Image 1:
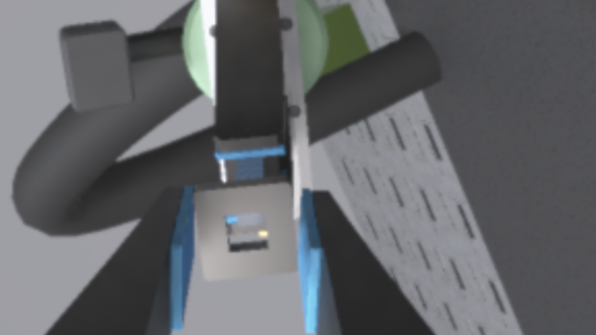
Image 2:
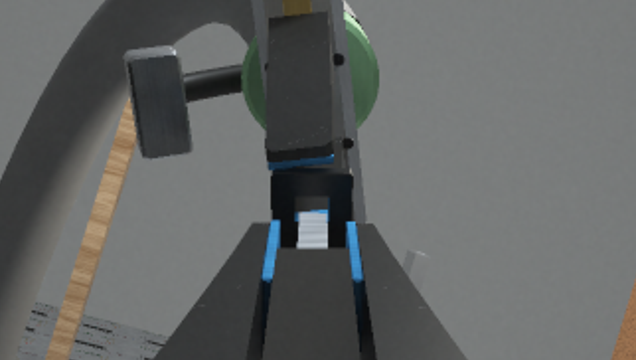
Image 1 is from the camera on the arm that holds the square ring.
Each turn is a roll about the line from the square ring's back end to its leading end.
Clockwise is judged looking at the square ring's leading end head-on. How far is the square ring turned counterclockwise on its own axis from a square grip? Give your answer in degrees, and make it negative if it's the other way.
-7.5
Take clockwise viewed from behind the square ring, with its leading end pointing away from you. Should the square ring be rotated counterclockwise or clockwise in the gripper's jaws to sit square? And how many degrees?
7.5° clockwise
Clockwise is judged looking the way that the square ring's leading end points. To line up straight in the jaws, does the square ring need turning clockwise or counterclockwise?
clockwise
